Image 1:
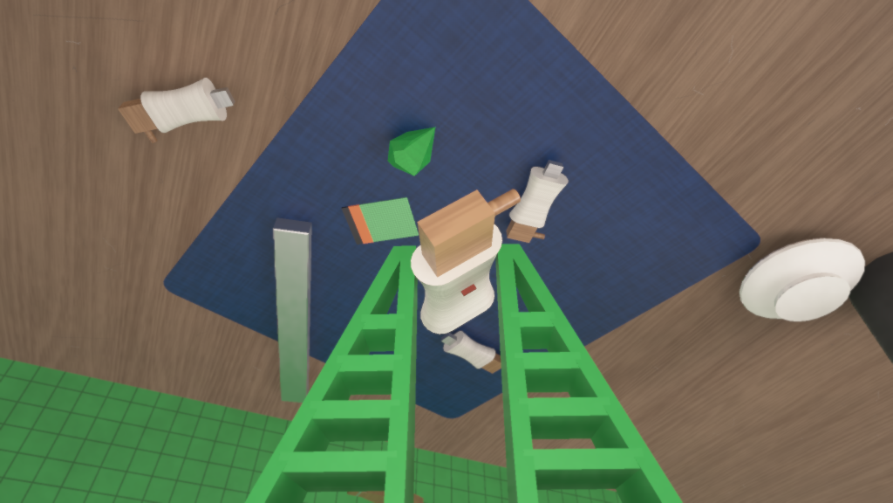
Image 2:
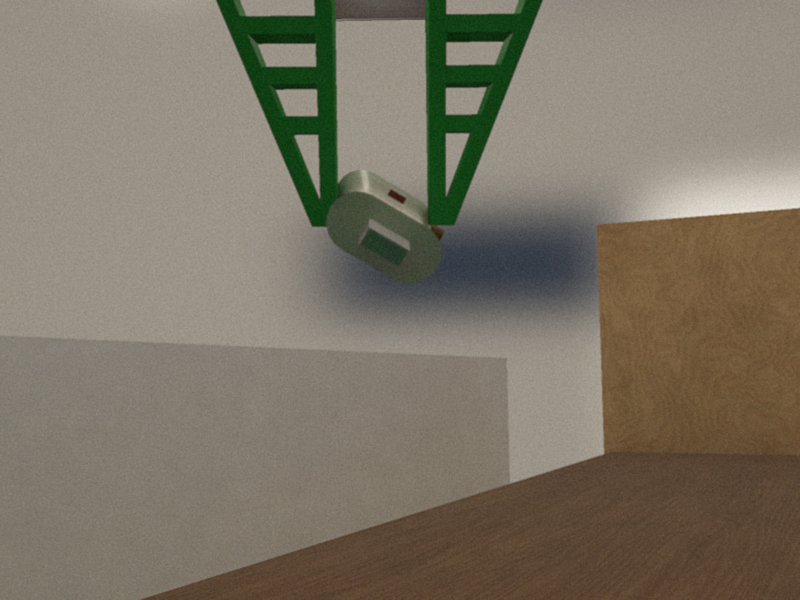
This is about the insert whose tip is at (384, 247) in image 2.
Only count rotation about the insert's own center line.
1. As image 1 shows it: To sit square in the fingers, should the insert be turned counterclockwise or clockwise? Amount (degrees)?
31° clockwise
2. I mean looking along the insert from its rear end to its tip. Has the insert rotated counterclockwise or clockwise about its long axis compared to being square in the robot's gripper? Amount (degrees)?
31° counterclockwise
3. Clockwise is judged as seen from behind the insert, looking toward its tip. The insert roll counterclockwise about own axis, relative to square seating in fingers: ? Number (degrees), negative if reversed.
+31
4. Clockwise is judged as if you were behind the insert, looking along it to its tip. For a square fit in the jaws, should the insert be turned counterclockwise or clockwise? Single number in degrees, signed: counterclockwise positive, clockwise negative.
-31
